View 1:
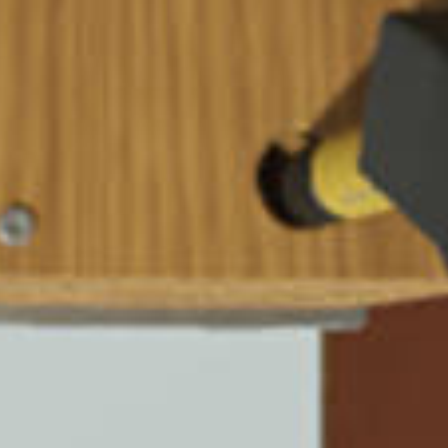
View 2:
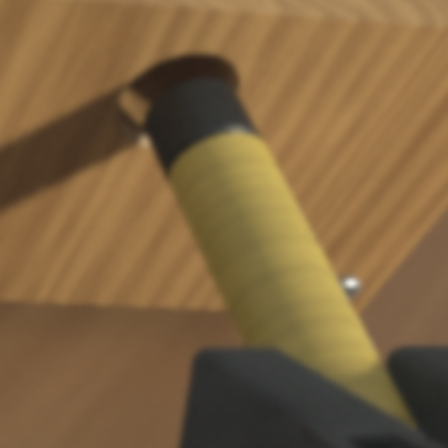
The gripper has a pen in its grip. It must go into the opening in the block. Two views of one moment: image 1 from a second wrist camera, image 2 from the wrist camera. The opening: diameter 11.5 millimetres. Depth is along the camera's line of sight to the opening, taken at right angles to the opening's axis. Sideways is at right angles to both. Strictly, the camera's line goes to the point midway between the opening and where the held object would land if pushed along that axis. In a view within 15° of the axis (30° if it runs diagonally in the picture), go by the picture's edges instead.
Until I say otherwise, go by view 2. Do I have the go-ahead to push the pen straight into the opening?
No. Shift the pen 1 mm to the left and 1 mm away from the viewer. Then guide it straight in.
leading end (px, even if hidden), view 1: (315, 185)
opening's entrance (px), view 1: (304, 176)
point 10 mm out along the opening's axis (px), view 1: (340, 164)
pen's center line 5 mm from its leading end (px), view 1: (334, 179)
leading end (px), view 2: (187, 106)
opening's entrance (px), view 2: (175, 100)
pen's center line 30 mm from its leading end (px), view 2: (295, 323)
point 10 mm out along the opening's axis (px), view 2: (208, 164)
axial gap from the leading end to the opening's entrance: 3 mm
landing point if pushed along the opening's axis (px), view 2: (178, 90)
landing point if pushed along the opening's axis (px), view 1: (306, 188)
